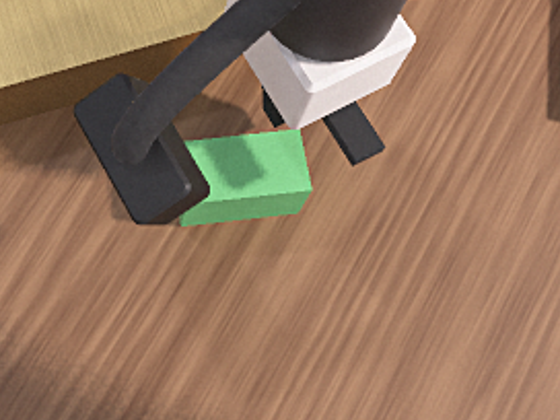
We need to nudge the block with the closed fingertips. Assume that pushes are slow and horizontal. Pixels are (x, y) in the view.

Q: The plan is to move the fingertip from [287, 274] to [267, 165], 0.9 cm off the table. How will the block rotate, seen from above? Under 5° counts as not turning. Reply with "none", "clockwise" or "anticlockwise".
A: anticlockwise
